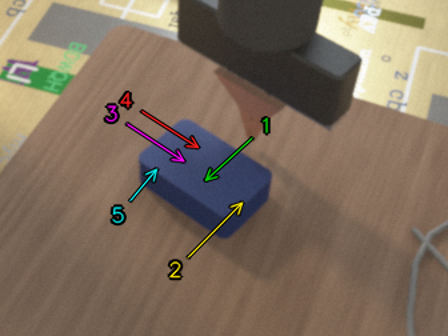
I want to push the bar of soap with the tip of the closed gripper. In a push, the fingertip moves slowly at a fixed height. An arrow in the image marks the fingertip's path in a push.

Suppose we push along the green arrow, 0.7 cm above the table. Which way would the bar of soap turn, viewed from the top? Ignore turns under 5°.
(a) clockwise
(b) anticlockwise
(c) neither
c
